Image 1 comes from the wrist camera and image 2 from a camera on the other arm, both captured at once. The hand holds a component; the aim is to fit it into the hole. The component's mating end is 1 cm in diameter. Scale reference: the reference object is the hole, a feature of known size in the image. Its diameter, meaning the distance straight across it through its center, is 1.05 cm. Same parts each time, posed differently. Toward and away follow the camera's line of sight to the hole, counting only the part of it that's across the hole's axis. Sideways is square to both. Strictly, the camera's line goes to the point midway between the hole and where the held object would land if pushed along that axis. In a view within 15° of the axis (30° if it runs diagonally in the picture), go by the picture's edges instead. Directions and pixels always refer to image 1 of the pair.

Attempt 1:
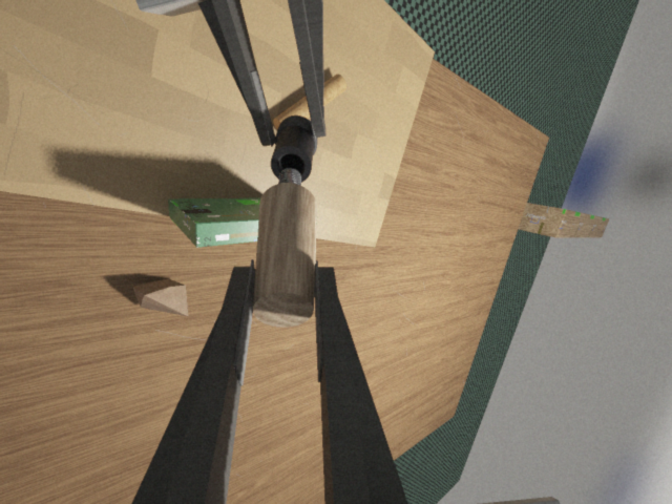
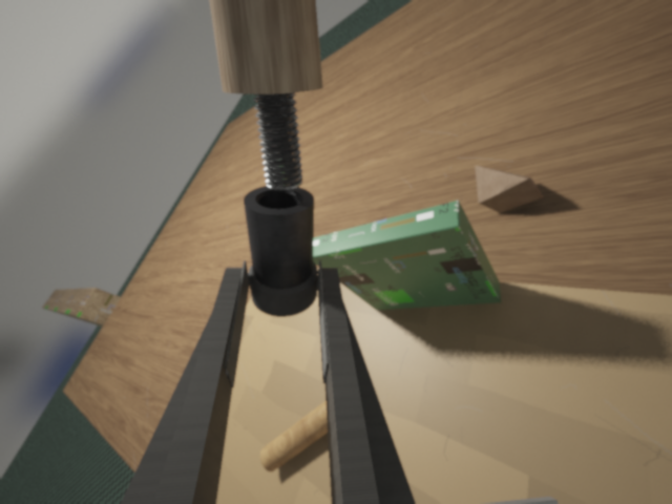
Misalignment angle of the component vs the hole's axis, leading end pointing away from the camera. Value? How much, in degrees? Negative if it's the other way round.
-0.2

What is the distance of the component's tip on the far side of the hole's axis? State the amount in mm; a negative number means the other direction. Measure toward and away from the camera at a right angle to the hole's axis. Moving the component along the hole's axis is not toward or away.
4.3

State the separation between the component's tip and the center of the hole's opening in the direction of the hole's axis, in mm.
2.2

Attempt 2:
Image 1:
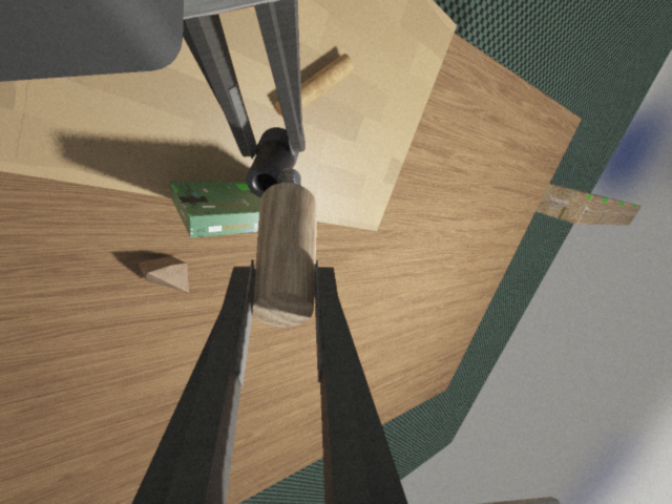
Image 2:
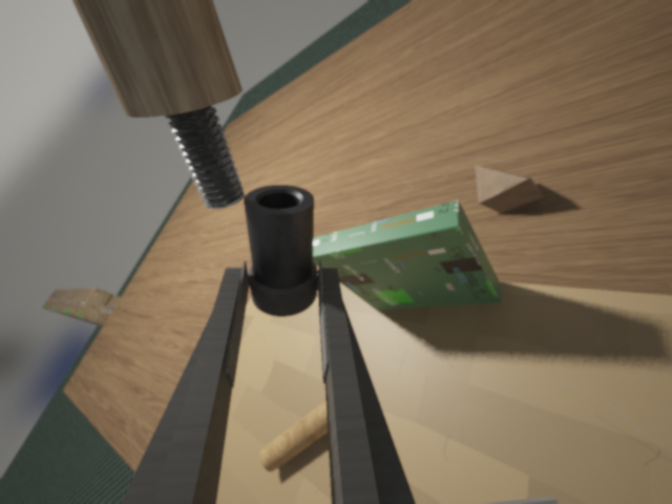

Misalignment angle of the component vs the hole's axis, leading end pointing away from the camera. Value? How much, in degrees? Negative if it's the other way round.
8.4

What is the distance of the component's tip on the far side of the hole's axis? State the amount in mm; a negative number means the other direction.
-9.2

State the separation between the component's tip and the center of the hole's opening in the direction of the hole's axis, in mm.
1.0

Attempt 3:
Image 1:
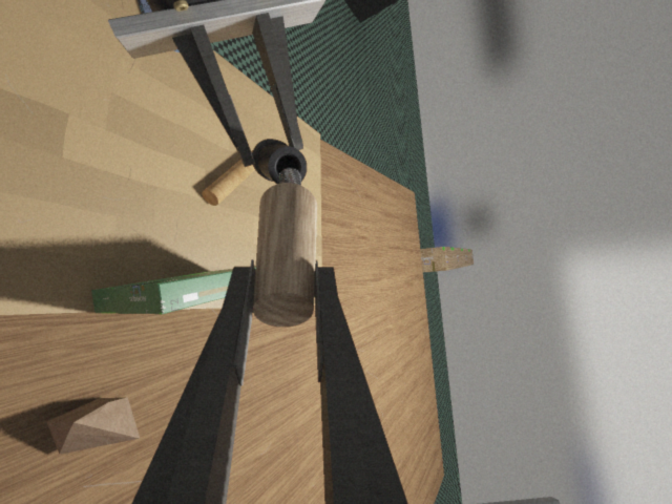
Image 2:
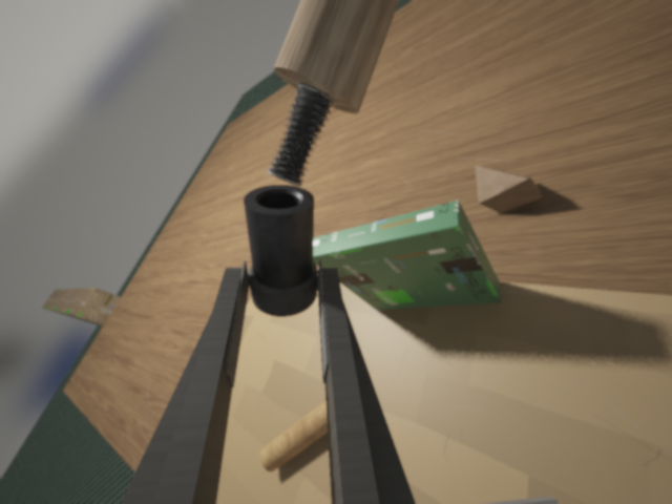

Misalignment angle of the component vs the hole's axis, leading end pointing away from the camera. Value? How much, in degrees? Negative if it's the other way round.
5.7

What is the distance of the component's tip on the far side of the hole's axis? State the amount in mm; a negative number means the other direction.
1.6

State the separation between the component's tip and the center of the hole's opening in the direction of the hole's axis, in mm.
3.7
